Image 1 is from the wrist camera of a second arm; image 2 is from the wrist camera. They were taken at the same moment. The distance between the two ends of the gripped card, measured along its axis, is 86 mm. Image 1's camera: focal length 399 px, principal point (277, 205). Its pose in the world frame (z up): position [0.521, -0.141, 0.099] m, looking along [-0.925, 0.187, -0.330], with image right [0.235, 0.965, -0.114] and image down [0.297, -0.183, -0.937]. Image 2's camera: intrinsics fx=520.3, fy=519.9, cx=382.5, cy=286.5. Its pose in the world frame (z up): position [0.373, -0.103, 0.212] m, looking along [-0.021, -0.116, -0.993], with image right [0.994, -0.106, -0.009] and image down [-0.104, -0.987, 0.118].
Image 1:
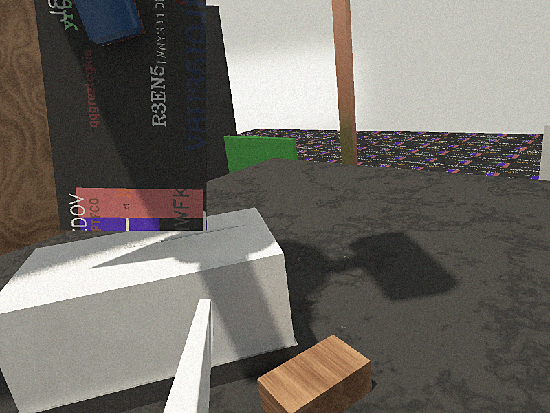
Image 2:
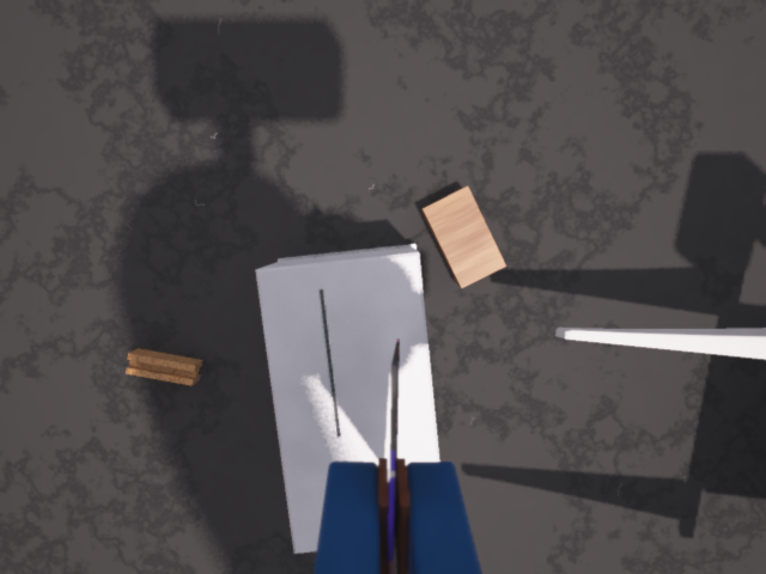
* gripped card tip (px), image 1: (135, 230)
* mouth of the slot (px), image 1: (186, 235)
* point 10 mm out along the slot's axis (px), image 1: (182, 215)
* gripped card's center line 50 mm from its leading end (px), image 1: (127, 95)
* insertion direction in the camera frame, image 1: [0.11, 0.94, 0.33]
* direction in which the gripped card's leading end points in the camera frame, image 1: [-0.05, 0.96, 0.28]
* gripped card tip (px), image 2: (397, 420)
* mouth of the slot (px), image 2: (329, 364)
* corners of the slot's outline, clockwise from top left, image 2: (319, 293), (322, 292), (340, 434), (336, 434)
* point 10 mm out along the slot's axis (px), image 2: (326, 372)
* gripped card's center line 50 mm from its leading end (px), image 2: (394, 464)
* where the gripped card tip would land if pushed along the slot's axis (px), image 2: (396, 405)
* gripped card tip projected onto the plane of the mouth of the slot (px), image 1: (144, 264)
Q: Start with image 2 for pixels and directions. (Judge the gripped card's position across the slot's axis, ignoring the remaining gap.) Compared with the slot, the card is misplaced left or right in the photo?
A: Right
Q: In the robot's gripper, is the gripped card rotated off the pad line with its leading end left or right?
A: right
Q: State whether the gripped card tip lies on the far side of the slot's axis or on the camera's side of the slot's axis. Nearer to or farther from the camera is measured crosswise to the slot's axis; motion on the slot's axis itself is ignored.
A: far side
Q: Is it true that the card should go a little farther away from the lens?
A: No
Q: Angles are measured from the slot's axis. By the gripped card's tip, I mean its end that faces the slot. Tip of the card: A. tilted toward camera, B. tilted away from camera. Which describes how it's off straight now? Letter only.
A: B
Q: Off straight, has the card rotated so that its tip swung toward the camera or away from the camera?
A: Away from the camera
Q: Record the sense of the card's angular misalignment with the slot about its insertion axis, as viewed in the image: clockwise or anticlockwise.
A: clockwise
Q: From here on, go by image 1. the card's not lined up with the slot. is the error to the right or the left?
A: to the left
